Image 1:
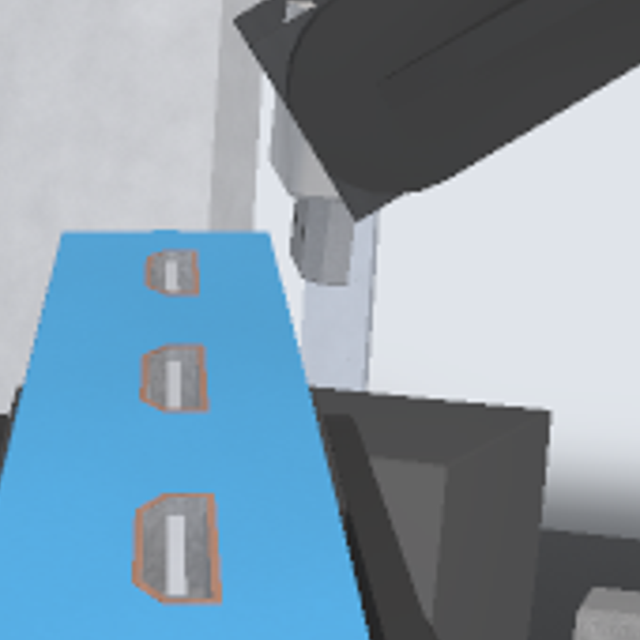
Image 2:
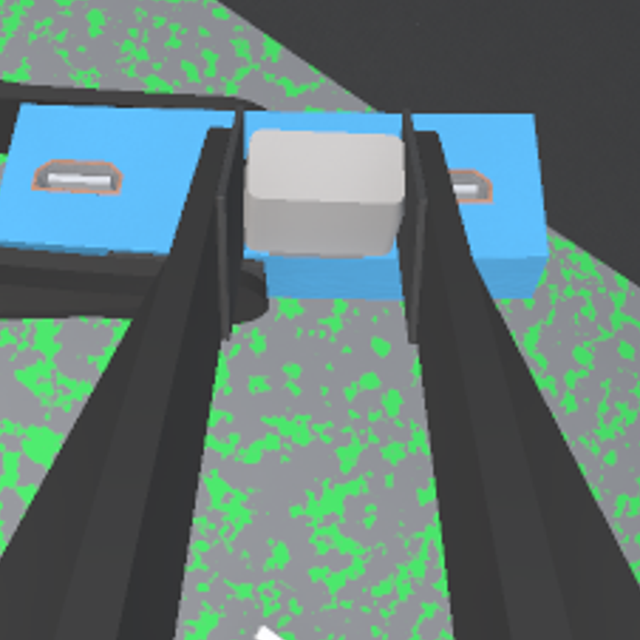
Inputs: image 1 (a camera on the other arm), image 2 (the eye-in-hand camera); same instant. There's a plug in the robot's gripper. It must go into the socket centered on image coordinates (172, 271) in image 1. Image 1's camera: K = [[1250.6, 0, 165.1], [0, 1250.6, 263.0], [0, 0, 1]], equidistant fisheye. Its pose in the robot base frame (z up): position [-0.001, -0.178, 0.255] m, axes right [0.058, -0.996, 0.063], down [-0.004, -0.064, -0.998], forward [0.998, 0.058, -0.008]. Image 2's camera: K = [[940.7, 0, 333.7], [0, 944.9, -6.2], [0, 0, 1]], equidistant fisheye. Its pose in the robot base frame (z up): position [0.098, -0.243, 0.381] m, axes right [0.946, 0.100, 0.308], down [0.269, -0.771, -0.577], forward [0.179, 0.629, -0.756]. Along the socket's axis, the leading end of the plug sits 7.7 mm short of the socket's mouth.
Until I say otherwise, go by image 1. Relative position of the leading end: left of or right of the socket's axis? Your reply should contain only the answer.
right
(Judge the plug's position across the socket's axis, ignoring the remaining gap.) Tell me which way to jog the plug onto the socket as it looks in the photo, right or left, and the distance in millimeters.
Left, 16.1 millimeters
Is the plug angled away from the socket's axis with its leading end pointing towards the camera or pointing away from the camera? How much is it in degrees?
4.9 degrees towards
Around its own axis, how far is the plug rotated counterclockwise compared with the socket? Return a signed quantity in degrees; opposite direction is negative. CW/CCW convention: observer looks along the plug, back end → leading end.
0.9
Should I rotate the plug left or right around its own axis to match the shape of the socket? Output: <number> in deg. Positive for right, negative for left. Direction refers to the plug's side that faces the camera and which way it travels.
-0.9
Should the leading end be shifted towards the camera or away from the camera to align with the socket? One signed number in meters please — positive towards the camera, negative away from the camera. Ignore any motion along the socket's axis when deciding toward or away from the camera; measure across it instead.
-0.0195
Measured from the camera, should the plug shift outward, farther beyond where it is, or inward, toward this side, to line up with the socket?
Outward
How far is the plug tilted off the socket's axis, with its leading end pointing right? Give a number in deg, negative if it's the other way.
-4.7
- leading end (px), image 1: (315, 267)
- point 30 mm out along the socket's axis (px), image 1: (172, 25)
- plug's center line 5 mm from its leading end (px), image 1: (320, 221)
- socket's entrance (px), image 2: (444, 186)
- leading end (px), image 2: (316, 244)
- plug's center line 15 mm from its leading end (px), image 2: (321, 204)
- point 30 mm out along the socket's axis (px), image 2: (461, 77)
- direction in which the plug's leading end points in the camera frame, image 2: [-0.06, 0.59, 0.80]
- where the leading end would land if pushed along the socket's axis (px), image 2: (317, 266)
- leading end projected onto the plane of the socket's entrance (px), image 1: (312, 335)
